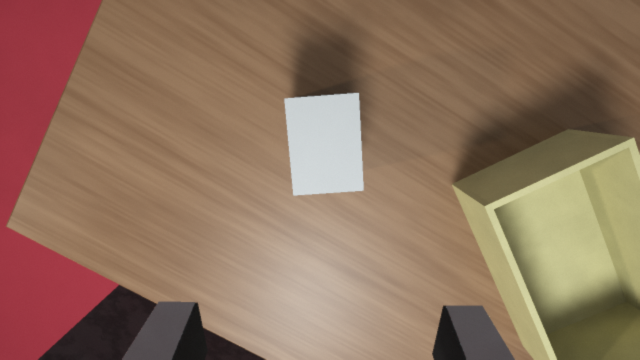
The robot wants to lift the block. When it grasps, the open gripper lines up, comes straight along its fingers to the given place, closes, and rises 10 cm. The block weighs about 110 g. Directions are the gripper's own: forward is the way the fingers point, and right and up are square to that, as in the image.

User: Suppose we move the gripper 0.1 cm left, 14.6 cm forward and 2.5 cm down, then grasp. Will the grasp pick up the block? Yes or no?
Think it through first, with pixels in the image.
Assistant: Open fingertips: [273, 168] and [366, 169]
Their height above the table: 2.5 cm
Way in: clear.
The fingers overlap it by 3.0 cm from their tips.
Width at the pads: 4.0 cm
Once gripped, the pads press on it head-on.
Weight: about 110 g
Center of mass: [324, 140]
The pads can hold that.
Answer: Yes
